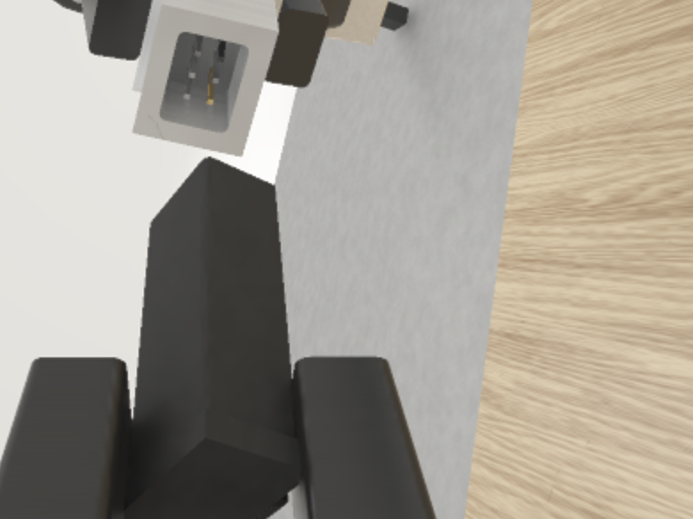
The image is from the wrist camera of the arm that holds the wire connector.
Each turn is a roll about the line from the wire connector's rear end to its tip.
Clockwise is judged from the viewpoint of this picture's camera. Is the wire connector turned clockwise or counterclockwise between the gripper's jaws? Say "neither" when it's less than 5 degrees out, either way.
Clockwise

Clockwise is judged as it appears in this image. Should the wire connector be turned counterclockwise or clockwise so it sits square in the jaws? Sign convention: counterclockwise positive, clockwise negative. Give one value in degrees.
31

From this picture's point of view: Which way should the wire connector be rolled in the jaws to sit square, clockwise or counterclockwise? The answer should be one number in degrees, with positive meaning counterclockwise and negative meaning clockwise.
31
